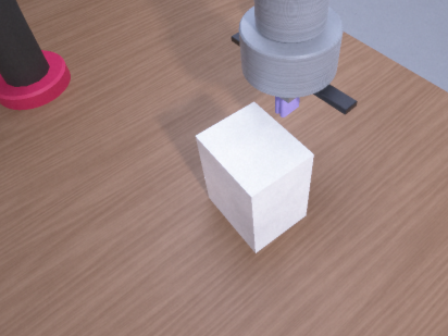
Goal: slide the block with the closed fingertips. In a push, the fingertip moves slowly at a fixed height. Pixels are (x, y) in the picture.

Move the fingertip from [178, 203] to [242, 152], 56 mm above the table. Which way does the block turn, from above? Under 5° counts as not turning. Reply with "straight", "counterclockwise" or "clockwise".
clockwise
